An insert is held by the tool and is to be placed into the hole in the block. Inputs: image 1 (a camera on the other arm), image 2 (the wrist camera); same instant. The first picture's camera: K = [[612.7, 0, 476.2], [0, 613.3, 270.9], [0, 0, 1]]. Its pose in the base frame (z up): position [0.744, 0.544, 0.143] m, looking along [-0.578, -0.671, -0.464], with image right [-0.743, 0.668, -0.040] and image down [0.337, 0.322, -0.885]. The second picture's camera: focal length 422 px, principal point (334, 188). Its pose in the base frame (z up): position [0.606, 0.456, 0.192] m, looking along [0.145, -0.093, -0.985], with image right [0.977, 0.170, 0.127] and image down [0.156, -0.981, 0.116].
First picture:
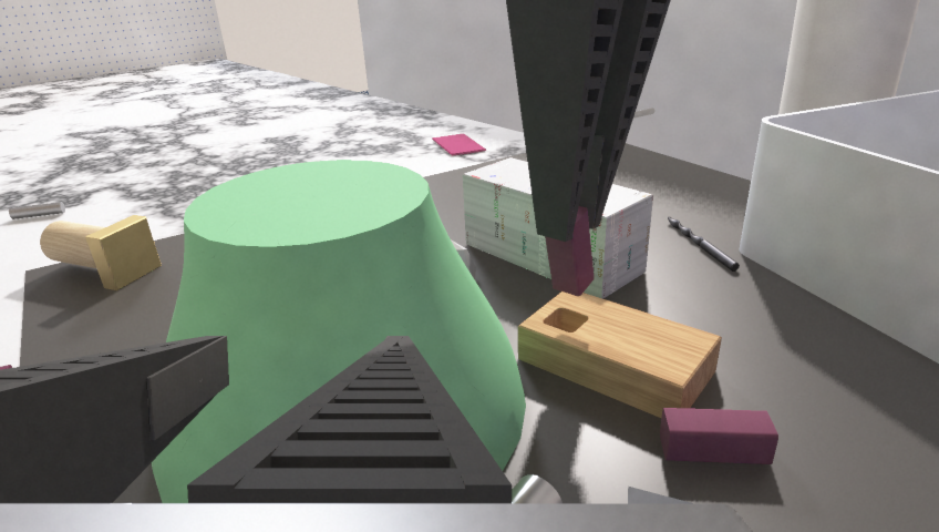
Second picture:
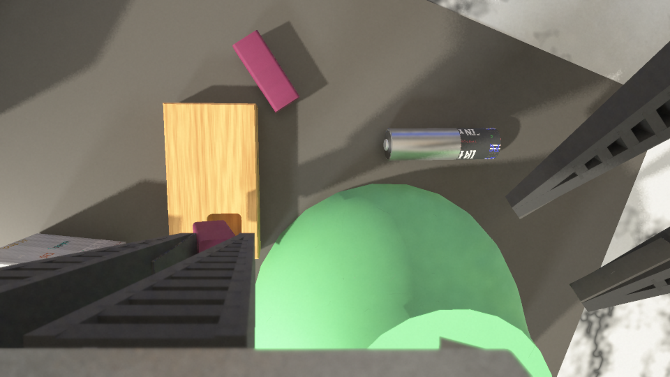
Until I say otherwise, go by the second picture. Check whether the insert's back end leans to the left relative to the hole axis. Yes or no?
No

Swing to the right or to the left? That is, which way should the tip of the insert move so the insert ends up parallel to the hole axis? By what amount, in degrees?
14 degrees right

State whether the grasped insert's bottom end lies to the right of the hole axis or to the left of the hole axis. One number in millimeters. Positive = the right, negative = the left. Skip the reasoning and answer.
-3.6

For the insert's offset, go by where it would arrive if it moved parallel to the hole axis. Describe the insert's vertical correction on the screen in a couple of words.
Move it down

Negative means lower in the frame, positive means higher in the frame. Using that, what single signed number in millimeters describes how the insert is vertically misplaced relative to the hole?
+0.7 mm
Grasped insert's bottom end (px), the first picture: (573, 282)
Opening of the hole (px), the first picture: (565, 319)
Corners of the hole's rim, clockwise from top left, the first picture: (540, 322), (559, 306), (590, 317), (572, 333)
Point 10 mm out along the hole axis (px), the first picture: (566, 297)
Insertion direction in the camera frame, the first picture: [0.04, 0.88, 0.46]
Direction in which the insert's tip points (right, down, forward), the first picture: [0.19, 0.76, 0.62]
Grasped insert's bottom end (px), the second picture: (209, 236)
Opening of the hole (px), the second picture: (224, 229)
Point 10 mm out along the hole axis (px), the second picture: (221, 235)
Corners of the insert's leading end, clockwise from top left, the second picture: (192, 222), (225, 219), (226, 250), (193, 253)
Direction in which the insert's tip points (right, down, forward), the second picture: [-0.37, -0.11, 0.92]
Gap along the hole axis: 14.7 mm
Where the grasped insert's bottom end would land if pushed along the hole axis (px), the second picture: (215, 228)
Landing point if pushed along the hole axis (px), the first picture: (572, 316)
